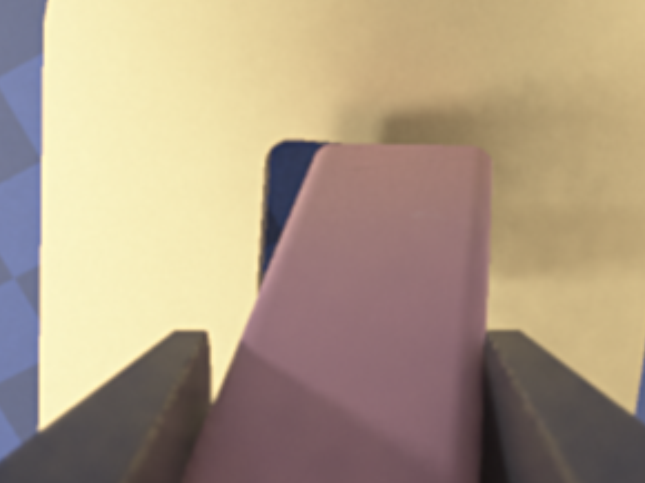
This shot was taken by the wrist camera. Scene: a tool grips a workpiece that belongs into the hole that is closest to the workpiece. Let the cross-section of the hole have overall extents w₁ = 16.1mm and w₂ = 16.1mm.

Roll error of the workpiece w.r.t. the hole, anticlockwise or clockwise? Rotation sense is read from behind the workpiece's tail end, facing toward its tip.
anticlockwise

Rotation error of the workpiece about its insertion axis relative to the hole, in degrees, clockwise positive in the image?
-5

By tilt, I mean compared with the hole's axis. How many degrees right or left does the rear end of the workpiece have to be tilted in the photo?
3° right.

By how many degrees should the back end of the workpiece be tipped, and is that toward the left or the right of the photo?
3°, toward the right.

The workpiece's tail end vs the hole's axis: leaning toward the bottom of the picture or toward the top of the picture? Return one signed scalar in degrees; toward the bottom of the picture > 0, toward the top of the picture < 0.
2

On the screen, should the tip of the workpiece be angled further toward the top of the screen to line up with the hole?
No

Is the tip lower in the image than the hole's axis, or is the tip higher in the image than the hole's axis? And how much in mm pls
2.5 mm higher

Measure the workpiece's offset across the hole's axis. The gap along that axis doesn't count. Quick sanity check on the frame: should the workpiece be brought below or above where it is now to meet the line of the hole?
Below

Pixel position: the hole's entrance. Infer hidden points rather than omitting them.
(350, 234)

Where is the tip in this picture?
(402, 229)

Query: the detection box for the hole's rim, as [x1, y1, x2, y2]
[254, 136, 450, 329]

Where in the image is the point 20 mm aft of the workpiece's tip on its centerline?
(386, 308)

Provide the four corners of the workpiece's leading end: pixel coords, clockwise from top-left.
(322, 149), (485, 152), (480, 307), (324, 303)

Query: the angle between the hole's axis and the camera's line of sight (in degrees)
15

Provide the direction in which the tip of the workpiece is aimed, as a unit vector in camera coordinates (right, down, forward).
[0.09, -0.42, 0.90]

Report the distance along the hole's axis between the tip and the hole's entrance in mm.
Unclear from nearly end-on: about 0 to 11 mm. A look from the side would help.

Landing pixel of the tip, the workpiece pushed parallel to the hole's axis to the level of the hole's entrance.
(404, 207)

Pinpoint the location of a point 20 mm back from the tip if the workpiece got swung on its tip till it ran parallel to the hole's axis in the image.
(398, 298)
